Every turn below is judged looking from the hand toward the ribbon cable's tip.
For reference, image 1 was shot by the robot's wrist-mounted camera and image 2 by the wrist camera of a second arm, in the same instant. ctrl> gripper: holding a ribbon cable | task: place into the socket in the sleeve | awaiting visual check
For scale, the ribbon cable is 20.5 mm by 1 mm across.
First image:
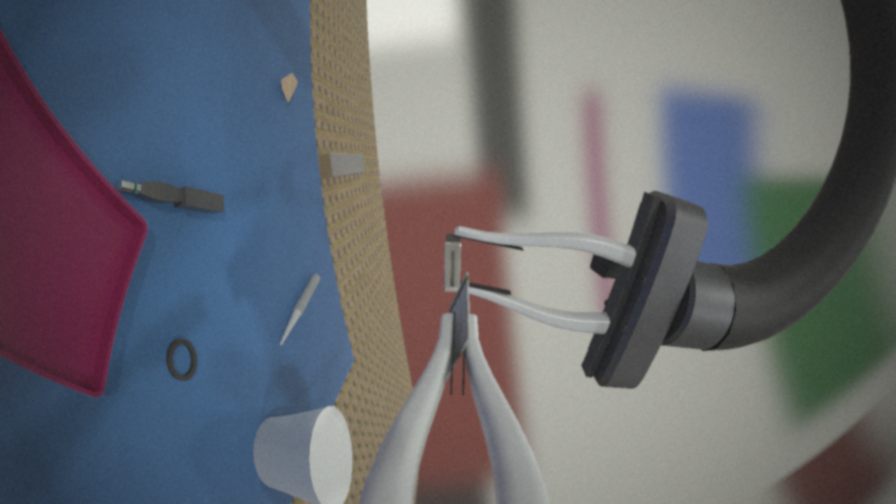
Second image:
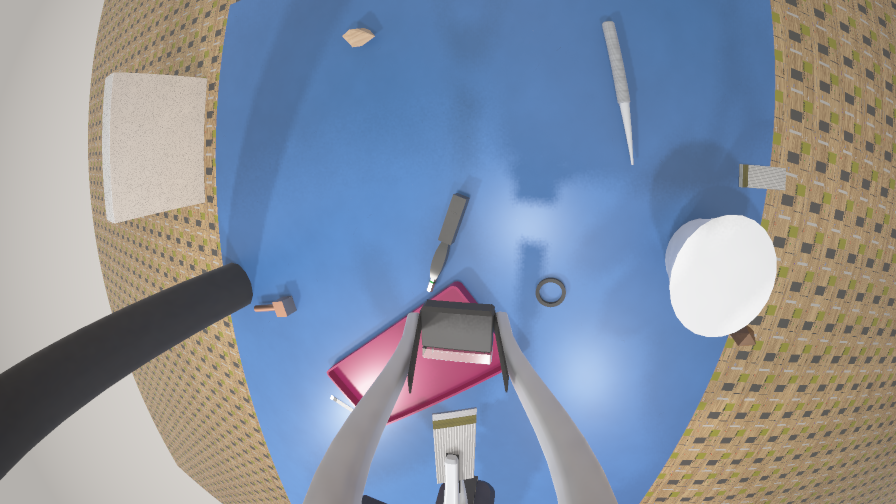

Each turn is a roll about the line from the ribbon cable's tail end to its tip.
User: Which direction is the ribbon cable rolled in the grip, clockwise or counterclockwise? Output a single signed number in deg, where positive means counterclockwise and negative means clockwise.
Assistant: -23
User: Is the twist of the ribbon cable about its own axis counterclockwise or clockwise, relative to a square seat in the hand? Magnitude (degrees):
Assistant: clockwise, 23°
